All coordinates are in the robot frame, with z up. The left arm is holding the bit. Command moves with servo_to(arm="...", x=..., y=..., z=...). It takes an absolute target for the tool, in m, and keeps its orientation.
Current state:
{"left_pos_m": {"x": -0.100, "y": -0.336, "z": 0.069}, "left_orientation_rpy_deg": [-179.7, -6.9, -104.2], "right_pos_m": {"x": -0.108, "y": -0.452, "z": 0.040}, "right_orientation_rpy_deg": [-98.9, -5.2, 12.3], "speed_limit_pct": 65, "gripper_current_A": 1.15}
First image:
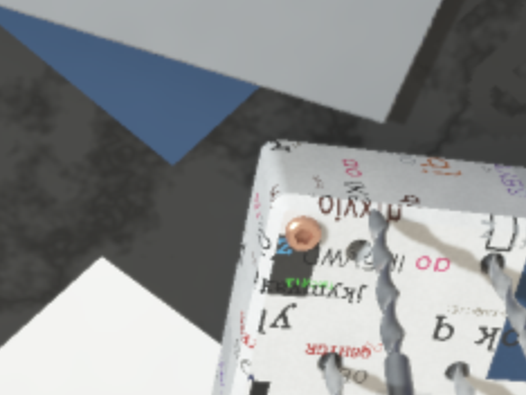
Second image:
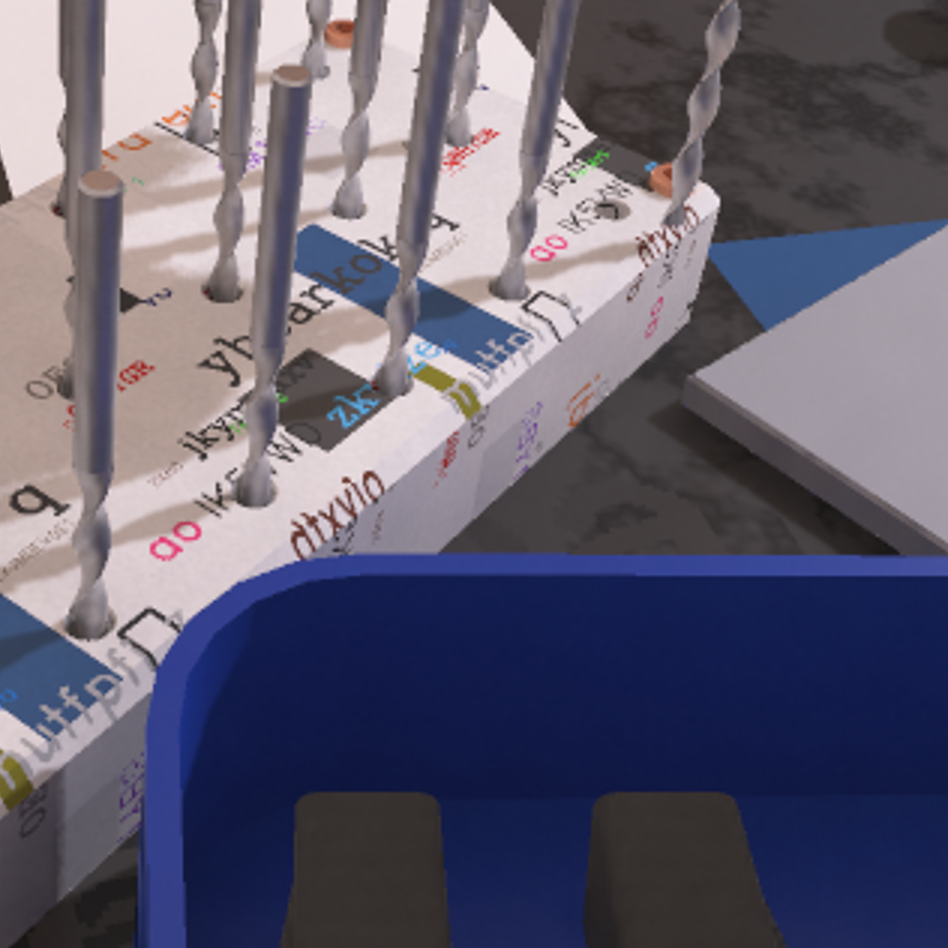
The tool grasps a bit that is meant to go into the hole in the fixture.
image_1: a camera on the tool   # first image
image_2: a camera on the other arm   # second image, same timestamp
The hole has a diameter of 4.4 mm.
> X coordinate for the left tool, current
-0.100 m
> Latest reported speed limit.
65%
